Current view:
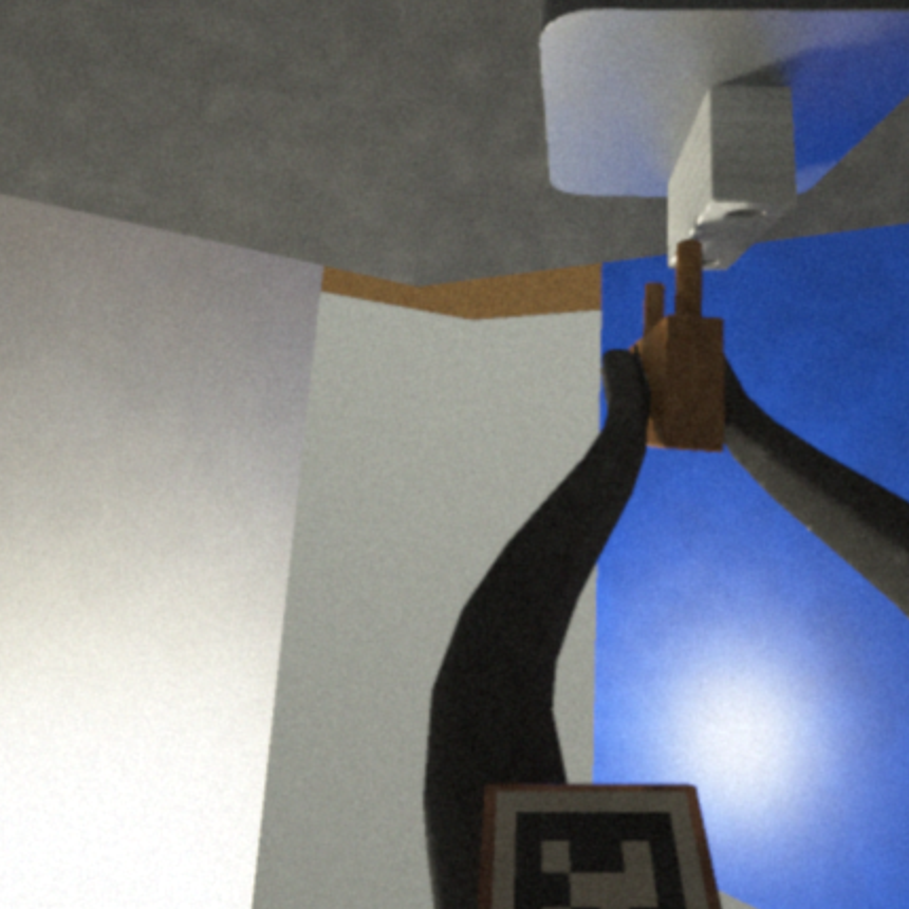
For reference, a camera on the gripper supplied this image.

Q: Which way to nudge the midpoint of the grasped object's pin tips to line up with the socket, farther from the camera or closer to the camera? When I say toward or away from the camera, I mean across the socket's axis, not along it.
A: closer
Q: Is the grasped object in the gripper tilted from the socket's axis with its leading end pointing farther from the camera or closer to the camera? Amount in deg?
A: 1.4° farther
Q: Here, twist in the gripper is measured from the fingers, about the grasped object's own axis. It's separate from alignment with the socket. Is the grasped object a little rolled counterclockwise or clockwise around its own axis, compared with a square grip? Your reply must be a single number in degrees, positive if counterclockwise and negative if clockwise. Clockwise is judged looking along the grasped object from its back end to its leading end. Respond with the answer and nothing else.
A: 0.0
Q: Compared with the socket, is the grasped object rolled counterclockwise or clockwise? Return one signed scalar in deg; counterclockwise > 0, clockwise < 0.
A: -2.8
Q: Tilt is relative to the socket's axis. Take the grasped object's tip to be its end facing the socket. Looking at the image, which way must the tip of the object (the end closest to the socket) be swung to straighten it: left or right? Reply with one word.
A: left
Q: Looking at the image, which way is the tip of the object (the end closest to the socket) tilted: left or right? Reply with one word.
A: right
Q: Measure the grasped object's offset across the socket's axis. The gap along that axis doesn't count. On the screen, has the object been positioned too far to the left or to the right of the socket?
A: It has been positioned too far to the left.
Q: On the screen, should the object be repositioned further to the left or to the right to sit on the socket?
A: It should be repositioned further to the right.
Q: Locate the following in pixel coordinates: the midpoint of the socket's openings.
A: [721, 242]
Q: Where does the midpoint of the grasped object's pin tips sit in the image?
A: [670, 265]
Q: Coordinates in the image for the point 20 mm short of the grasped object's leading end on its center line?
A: [667, 362]
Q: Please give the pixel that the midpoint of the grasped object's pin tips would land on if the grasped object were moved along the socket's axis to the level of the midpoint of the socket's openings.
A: [670, 252]
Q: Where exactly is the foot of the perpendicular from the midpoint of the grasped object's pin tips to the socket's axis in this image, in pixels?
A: [721, 255]
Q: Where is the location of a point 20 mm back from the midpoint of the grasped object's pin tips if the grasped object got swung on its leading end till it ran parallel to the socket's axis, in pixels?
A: [670, 362]
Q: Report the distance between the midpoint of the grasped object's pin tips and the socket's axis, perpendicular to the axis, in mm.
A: 13.0
